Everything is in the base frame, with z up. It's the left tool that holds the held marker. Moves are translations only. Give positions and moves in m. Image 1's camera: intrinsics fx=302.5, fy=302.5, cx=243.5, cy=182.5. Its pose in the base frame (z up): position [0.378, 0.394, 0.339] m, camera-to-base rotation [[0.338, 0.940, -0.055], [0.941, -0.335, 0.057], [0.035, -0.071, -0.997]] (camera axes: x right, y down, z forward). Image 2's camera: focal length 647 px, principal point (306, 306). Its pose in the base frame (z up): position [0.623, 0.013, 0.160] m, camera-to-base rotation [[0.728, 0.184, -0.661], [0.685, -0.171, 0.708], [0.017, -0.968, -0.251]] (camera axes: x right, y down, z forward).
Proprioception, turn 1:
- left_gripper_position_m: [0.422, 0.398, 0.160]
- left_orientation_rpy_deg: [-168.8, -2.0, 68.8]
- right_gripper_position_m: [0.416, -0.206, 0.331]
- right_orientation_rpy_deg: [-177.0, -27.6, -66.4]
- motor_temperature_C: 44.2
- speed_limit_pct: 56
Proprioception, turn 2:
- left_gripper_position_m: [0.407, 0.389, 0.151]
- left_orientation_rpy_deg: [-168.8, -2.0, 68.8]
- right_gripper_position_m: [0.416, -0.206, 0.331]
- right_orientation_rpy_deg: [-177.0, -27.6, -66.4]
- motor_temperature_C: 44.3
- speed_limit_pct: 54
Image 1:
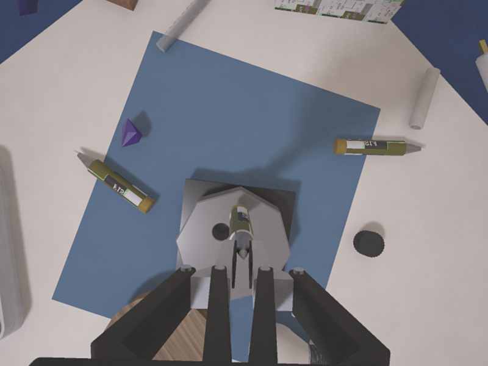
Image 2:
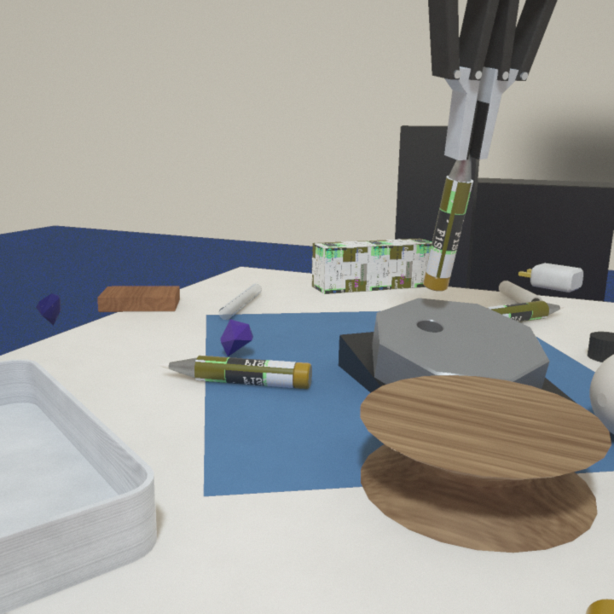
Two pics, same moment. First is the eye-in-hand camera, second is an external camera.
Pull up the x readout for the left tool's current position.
0.407
